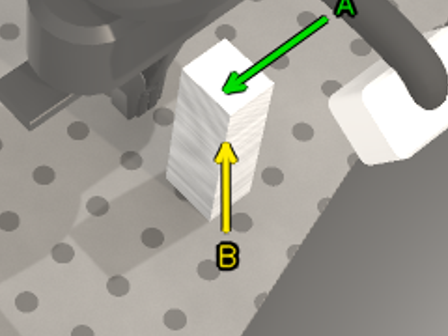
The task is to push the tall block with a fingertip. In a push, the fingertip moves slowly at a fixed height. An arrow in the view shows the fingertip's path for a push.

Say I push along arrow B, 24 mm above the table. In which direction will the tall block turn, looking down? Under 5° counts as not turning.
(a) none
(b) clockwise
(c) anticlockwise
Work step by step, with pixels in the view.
The push goes from (226, 229) to (225, 145).
In the view, it goes mostly up.
The center of mass is at (217, 132). Projected to the push's height, it's at (213, 152).
The push's line passes right of the center of mass.
Pushing up, right of the center of mass, turns it counterclockwise.
Answer: c
